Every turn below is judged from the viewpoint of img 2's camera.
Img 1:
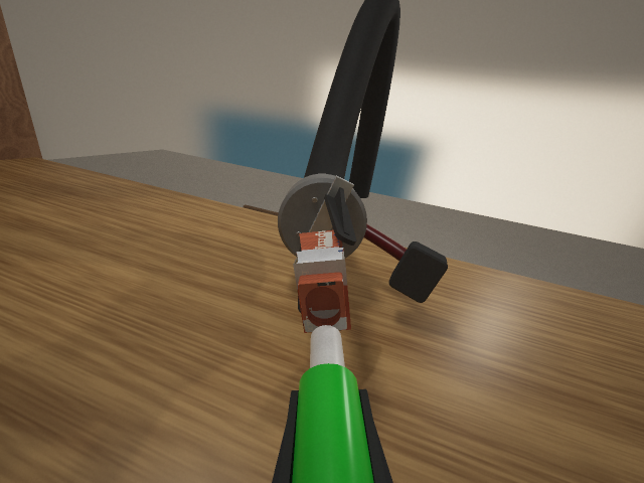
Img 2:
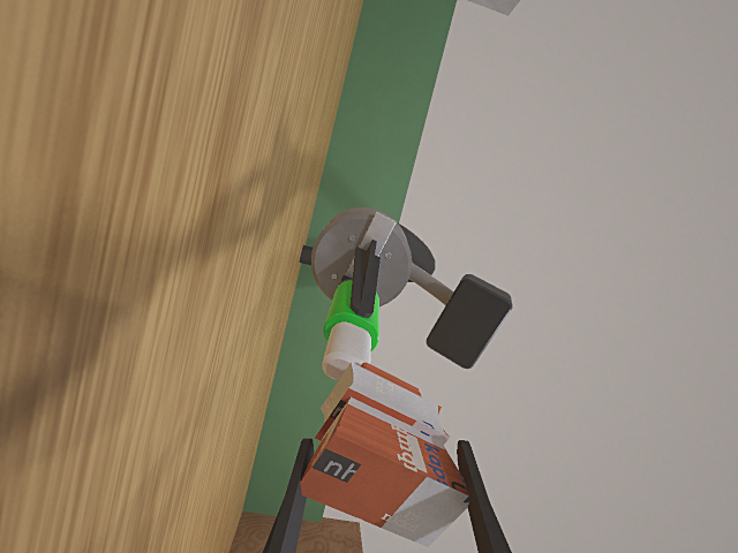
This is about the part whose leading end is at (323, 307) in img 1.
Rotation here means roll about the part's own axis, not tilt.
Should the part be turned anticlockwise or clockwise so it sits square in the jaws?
Anticlockwise
